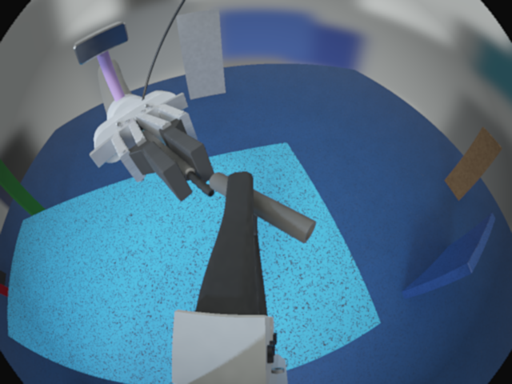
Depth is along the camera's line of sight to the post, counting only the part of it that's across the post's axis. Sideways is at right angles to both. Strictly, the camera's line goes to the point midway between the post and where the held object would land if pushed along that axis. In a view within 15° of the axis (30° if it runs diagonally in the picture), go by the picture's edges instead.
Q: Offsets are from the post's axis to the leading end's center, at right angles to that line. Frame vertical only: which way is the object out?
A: Toward the top

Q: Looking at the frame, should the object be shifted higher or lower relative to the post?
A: Lower

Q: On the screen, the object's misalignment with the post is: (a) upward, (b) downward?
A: (a) upward

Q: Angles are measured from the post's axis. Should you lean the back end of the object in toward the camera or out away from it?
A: away

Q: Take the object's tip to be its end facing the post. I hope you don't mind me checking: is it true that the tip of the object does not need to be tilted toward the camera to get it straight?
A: No

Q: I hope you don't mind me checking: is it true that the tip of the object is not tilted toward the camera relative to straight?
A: Yes

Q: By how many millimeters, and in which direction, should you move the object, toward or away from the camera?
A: 4 mm away from the camera

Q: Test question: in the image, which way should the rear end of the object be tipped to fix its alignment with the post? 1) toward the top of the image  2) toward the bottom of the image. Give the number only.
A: 2
